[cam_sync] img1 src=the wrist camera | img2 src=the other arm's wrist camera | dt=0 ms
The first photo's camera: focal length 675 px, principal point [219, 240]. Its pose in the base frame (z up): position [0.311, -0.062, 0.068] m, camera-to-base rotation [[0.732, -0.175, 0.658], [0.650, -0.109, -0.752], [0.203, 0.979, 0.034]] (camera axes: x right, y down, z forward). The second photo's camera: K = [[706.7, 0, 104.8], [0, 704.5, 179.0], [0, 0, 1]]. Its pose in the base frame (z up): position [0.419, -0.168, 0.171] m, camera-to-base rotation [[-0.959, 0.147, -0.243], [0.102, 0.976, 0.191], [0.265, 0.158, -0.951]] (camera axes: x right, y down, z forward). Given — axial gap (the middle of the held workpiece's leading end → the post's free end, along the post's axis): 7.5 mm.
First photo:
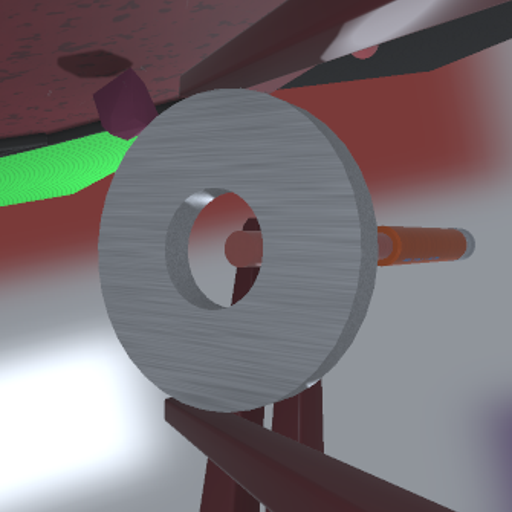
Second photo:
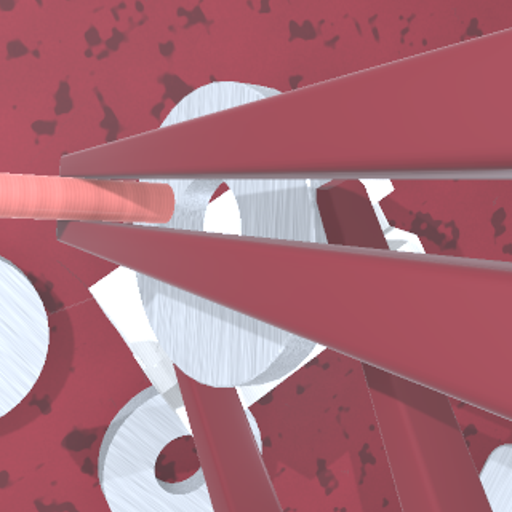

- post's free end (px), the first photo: [239, 249]
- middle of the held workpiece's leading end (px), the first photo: [233, 249]
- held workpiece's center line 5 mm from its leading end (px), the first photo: [214, 249]
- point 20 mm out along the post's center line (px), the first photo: [158, 250]
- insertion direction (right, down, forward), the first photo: [0.59, 0.00, 0.81]
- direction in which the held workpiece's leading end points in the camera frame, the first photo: [0.59, 0.04, 0.81]
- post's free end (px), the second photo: [164, 203]
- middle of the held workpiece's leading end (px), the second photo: [205, 231]
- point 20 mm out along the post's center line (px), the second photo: [273, 208]
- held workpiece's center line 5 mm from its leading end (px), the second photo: [231, 232]
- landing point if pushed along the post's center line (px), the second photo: [162, 230]
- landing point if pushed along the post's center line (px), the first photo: [260, 249]

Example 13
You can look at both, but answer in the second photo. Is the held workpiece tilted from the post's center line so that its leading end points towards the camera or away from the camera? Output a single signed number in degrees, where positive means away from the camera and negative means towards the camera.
-2

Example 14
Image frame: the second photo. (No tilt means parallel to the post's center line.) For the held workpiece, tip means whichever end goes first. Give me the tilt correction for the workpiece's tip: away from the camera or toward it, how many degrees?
Away from the camera, 2°

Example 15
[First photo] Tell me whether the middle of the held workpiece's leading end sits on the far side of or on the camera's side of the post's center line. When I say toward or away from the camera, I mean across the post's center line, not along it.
camera's side
